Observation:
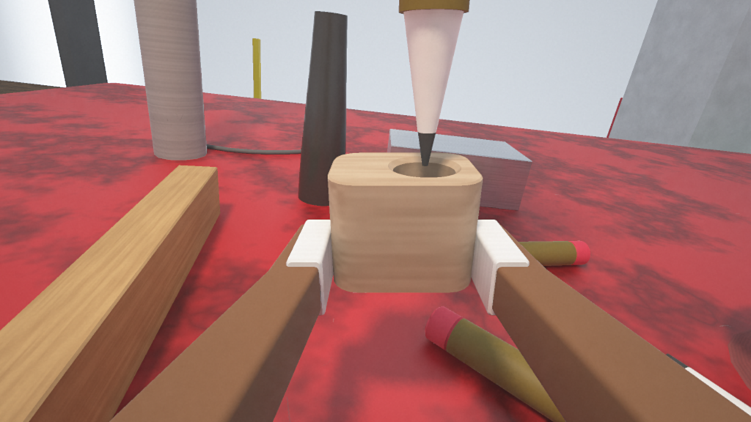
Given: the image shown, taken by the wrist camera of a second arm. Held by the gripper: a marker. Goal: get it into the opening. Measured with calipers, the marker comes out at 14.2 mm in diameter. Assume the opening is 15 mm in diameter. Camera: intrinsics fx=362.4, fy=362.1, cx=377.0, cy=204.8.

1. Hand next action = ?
It's lined up and straight, so guide it straight in.
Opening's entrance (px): (424, 166)
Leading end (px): (425, 165)
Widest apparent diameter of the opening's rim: 63 px
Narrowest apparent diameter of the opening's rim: 18 px
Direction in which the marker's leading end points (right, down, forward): [0.00, 0.92, 0.39]
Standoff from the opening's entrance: 0.2 mm
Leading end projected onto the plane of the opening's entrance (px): (425, 165)
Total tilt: 0.1°
